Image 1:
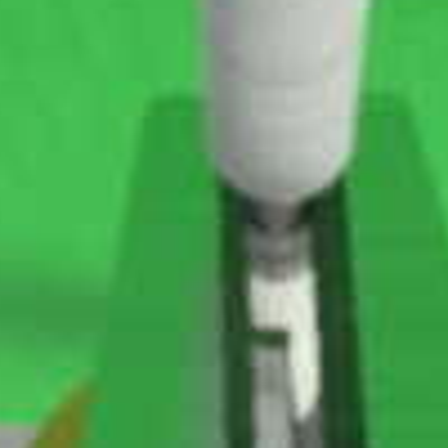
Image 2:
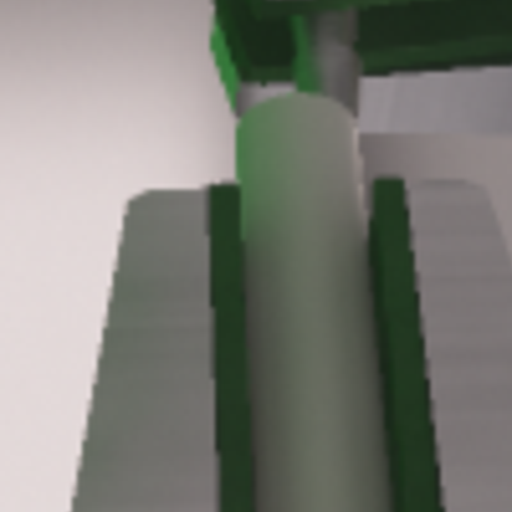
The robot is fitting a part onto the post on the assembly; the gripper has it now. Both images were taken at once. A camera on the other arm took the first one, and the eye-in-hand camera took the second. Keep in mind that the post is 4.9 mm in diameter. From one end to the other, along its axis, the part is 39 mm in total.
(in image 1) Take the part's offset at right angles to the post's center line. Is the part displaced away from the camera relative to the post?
Yes

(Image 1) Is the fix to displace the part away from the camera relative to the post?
No

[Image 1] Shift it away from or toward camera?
Toward
